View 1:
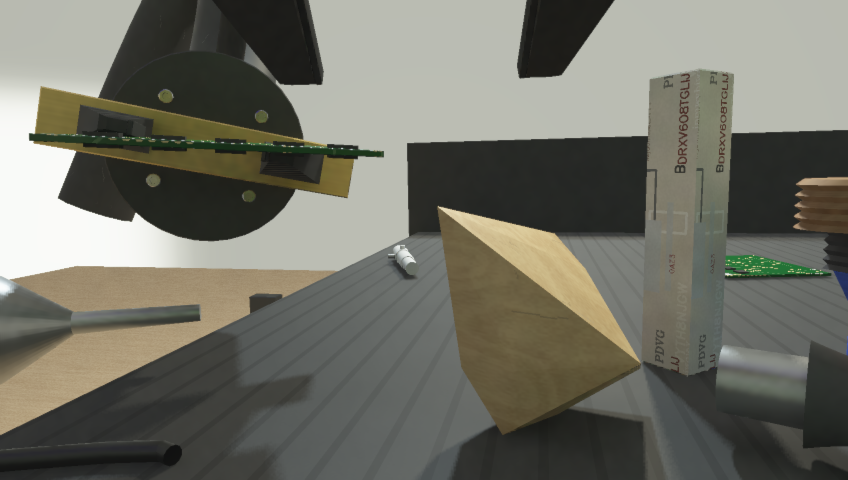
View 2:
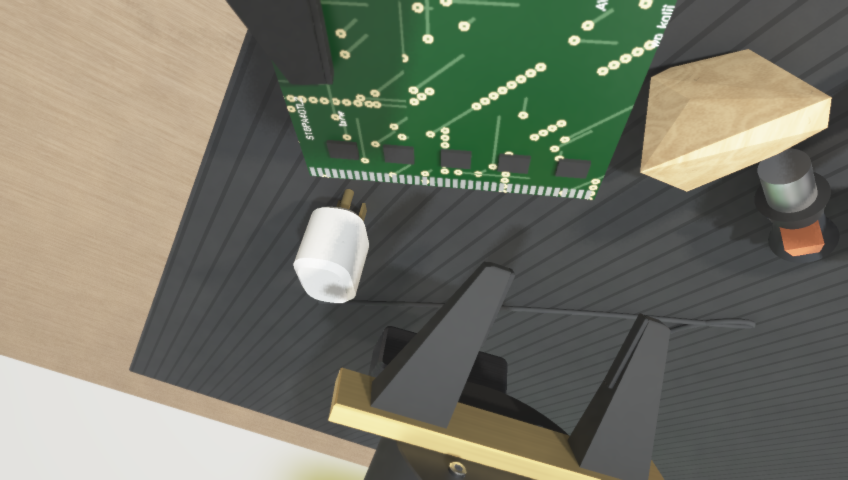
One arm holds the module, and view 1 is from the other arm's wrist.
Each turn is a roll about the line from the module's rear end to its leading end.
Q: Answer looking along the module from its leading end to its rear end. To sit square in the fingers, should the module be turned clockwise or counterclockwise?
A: Clockwise

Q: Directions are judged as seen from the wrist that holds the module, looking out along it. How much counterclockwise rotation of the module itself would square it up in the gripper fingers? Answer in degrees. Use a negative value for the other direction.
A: 9

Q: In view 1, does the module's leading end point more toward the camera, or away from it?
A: Toward
